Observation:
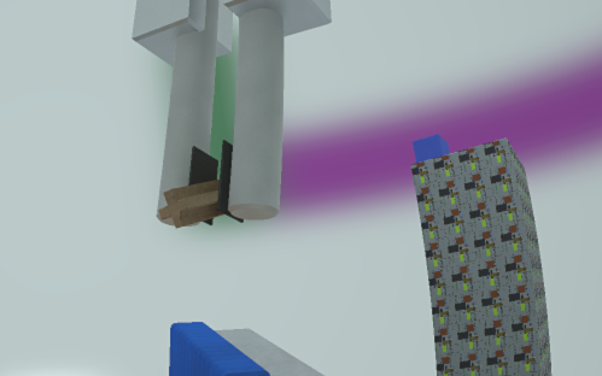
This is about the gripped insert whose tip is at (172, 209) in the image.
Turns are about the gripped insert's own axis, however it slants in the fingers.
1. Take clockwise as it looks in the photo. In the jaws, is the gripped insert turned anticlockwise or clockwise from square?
anticlockwise
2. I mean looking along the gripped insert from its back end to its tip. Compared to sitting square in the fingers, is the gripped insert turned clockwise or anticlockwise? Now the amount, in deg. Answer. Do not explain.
13° clockwise
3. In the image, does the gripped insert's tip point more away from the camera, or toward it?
toward
